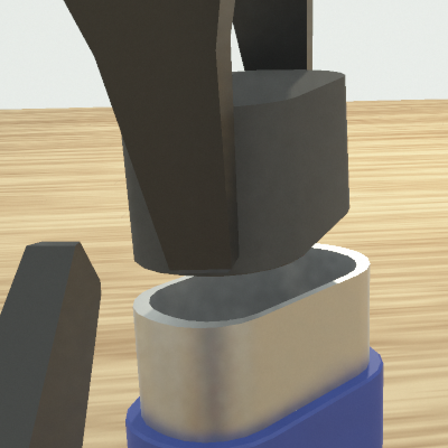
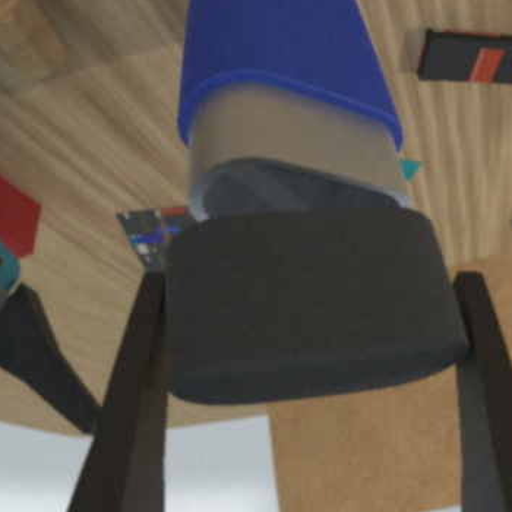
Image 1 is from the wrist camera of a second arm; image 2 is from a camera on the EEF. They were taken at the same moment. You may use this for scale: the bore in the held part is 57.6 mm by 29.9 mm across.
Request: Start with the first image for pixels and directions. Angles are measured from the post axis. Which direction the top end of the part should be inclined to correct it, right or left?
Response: It should be inclined to the right.
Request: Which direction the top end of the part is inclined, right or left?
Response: It is inclined to the left.
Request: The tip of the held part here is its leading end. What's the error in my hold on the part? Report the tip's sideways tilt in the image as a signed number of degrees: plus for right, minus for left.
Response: 2°
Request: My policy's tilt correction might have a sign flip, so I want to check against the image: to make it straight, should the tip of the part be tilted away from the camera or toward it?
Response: The tip should be tilted away from the camera.
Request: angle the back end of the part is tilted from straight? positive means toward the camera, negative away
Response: -2°
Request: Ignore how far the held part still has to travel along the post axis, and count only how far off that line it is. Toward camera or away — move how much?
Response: 2 mm away from the camera.
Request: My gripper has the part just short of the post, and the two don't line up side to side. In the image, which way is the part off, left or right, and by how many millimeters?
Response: Left, 1 mm
